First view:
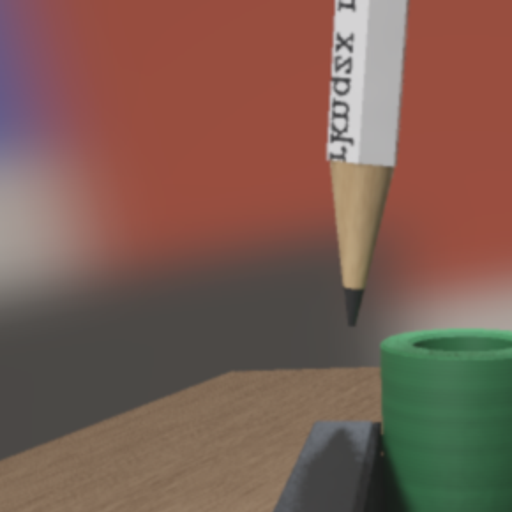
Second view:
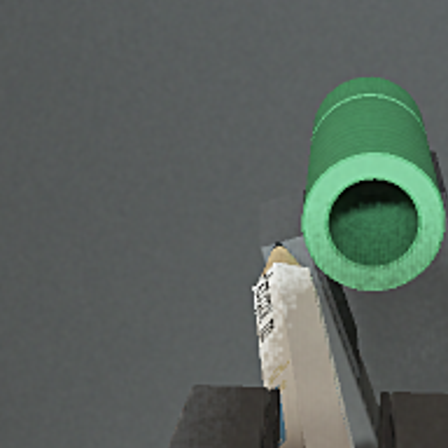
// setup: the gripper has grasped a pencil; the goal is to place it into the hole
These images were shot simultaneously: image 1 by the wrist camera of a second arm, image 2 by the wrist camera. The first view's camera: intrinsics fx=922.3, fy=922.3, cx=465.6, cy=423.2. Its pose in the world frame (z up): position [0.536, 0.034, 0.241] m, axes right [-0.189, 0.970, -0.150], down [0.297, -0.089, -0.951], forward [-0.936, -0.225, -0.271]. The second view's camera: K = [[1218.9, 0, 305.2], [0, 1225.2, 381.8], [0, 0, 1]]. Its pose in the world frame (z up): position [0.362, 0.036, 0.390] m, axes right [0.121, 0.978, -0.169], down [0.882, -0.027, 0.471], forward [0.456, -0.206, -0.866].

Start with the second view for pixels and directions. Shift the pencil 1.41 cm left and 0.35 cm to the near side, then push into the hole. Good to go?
No. That move goes the wrong way. Swing the pencil's rear end 6 degrees left, pivoting on its leading end. Shift the pencil 1.41 cm right and 0.35 cm to the near side. Then slide it straight in.
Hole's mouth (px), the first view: (466, 341)
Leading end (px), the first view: (351, 326)
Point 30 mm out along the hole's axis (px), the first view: (466, 85)
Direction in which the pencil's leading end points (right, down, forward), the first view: [-0.10, 0.95, 0.29]
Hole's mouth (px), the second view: (373, 224)
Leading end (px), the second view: (278, 244)
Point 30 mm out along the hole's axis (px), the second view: (377, 295)
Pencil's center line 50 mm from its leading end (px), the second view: (302, 388)
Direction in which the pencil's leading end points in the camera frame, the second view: [-0.08, -0.42, 0.90]
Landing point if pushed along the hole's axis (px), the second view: (278, 241)
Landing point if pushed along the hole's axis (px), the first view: (352, 338)
